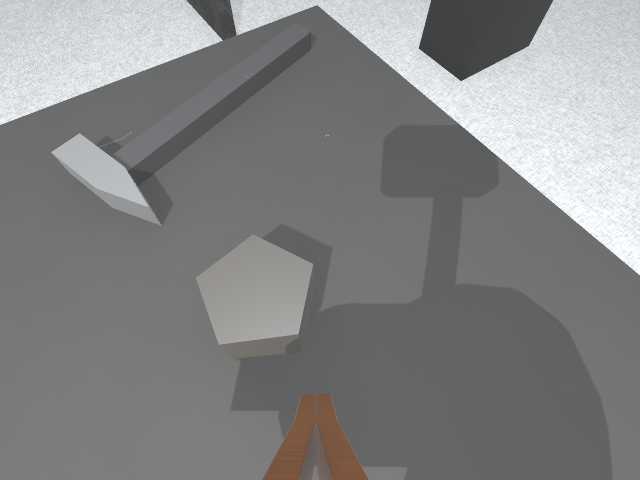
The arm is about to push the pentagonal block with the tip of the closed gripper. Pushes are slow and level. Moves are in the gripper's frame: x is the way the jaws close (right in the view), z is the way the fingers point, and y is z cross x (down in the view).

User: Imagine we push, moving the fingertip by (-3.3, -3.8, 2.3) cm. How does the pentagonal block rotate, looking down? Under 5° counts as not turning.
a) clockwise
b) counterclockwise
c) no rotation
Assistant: a
